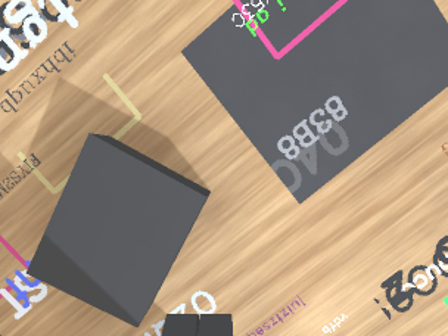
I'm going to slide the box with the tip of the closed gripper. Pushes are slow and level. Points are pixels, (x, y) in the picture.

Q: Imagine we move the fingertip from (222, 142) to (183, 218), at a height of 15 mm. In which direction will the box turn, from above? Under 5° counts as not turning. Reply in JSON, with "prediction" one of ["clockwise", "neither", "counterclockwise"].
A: {"prediction": "clockwise"}
